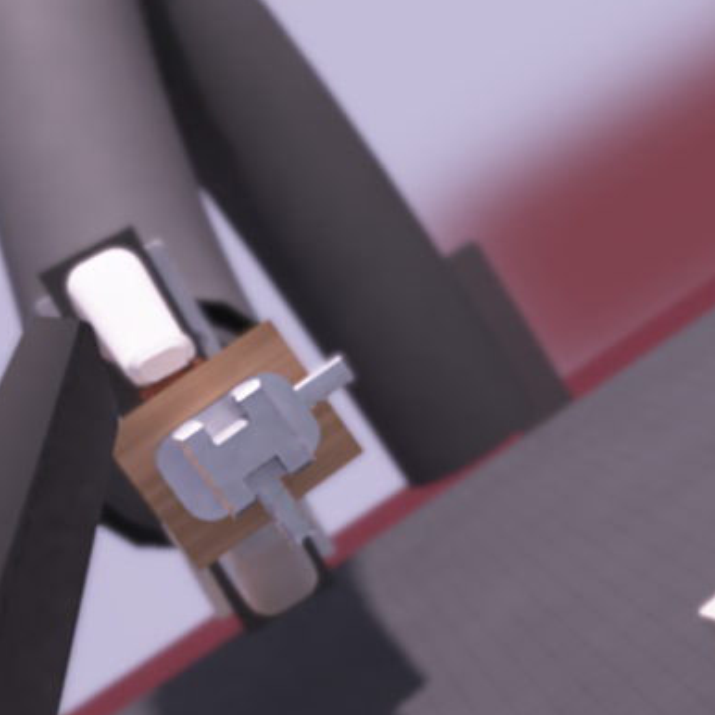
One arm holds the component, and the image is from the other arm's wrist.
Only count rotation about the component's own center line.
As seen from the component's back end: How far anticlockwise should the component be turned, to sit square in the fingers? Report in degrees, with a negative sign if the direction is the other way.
6
